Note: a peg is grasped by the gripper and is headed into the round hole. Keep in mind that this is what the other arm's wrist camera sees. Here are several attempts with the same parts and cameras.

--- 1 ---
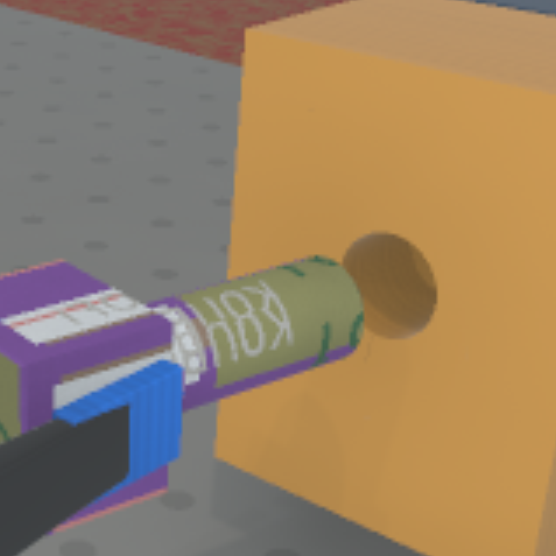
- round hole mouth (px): (387, 286)

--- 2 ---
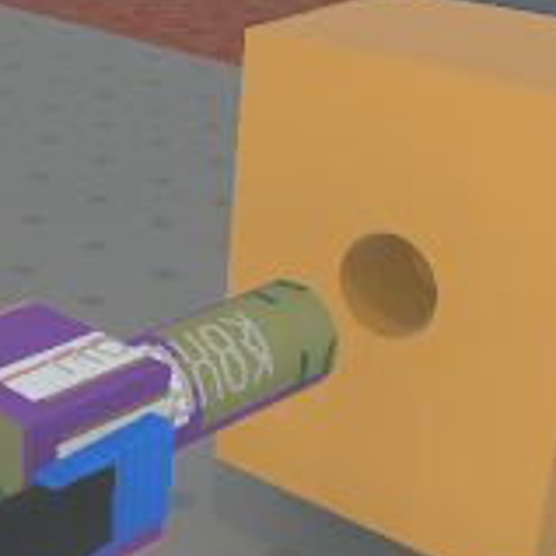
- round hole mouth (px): (387, 286)

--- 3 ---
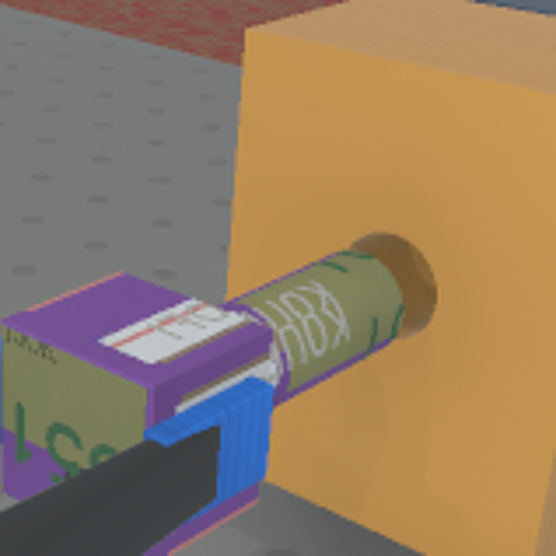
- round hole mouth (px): (387, 286)
